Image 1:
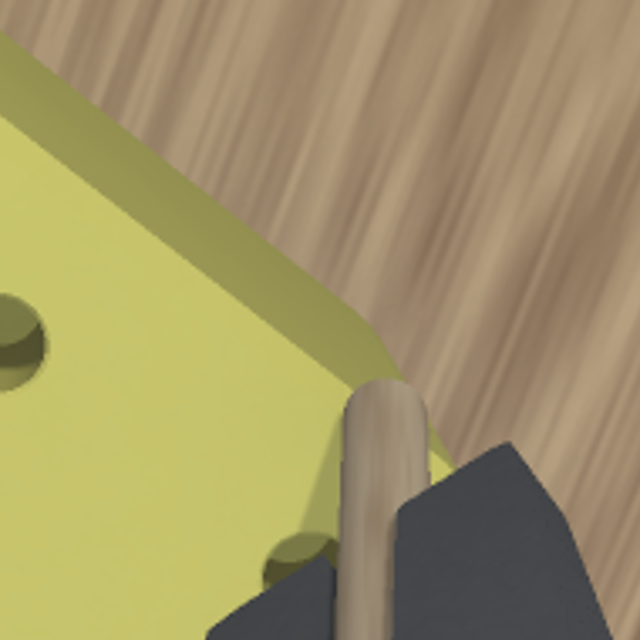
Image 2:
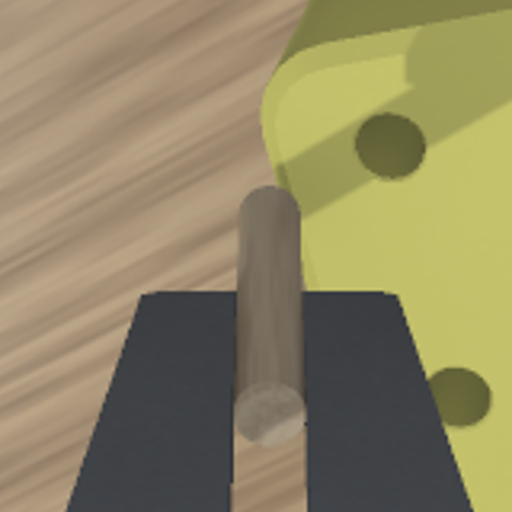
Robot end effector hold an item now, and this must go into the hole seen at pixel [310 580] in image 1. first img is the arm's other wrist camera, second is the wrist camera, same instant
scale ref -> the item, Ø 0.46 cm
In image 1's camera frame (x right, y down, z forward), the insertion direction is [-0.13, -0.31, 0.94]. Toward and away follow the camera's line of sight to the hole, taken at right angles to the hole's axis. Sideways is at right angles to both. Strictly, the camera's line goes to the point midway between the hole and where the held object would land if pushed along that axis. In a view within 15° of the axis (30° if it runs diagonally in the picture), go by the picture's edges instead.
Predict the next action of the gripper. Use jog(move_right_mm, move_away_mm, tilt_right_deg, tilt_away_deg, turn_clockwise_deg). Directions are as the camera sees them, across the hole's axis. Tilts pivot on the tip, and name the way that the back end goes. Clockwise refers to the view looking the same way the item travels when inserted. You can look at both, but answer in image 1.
jog(-7.3, 7.4, 10, -5, 0)
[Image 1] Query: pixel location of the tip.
[385, 418]
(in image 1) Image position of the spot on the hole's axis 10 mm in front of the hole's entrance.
[329, 638]
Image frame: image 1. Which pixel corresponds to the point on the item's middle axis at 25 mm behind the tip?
[385, 633]
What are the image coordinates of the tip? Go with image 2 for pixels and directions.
[269, 214]
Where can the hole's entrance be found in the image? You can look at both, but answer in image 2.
[389, 147]
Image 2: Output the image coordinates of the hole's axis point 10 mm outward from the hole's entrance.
[368, 206]
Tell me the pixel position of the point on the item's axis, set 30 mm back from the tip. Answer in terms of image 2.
[269, 401]
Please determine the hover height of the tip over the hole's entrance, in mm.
1.7 mm
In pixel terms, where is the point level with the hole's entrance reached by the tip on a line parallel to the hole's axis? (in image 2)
[273, 204]
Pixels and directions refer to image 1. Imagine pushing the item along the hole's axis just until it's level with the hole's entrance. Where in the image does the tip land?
[381, 410]
